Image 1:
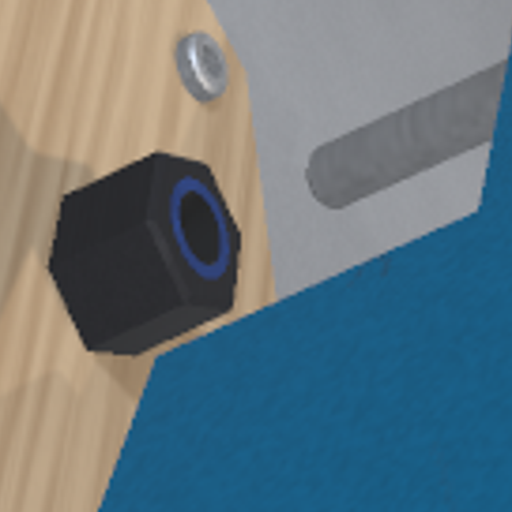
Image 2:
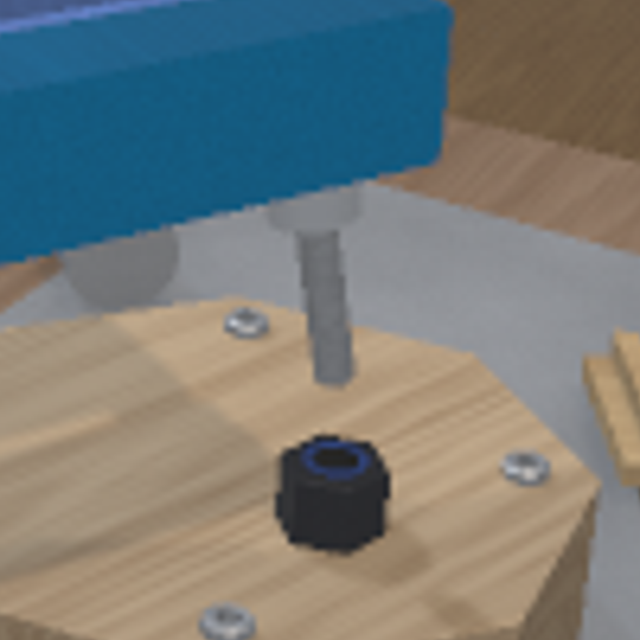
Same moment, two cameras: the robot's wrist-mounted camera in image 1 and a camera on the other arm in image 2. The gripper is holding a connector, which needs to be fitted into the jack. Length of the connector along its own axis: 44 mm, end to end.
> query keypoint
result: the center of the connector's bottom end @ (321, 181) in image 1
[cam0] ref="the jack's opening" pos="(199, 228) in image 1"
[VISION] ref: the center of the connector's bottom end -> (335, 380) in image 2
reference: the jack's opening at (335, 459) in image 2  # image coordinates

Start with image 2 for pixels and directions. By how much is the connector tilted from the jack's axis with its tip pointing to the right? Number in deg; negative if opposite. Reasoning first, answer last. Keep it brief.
Tip at (335, 380)
10 mm back along its center line: (324, 288)
If it were straight, that would be at (343, 286)
The difference has a component of 19.5 px to the left
At about 10.66 px/mm, that's 19.5 / 10.66 = 1.8 mm
Its back end leans asin(1.8 / 10) = 10° that way, so its tip points to the right
Final answer: +10

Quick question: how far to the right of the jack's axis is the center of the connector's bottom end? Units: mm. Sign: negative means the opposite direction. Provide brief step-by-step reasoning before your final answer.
Tip at (335, 380), jack at (335, 459)
Gap along the axis ≈ 9.0 mm
Pushed straight in, it lands at (328, 462)
Its miss has a component of 7.1 px to the left
Scale that way ≈ 10.33 px/mm
Offset = 7.1 / 10.33 = 0.7 mm
Final answer: -0.7

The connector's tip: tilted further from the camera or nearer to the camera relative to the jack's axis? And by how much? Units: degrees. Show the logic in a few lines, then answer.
If it were straight, the connector would be seen about 61° from end-on
It's seen about 60° from end-on
Its back end leans 61 - 60 = 1° nearer to the camera, so its tip points further from the camera
Final answer: 1° further
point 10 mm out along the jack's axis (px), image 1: (337, 162)
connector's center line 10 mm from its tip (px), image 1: (449, 122)
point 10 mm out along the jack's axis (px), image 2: (343, 368)
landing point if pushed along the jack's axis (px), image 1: (197, 240)

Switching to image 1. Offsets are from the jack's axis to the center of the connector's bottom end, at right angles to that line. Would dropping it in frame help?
No

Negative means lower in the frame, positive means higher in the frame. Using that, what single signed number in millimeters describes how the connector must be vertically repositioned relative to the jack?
+0.6 mm
